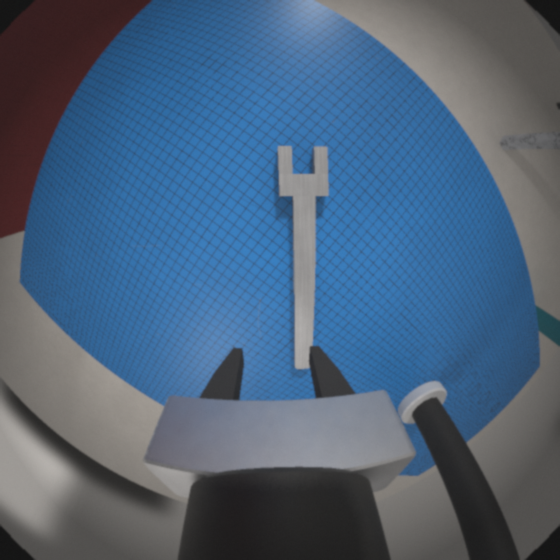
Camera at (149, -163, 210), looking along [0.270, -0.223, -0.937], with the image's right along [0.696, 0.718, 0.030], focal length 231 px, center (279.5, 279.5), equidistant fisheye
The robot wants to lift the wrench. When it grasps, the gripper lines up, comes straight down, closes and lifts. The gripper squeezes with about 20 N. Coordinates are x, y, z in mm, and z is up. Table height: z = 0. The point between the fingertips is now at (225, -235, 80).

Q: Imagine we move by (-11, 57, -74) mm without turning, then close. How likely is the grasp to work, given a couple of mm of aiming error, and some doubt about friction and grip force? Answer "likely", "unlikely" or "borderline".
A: likely

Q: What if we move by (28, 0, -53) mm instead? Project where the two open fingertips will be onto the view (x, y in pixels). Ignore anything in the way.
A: (271, 336) and (320, 334)

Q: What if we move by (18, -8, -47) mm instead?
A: (257, 338) and (308, 337)

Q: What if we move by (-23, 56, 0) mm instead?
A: (276, 281) and (352, 280)

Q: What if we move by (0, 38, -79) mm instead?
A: (278, 281) and (326, 280)
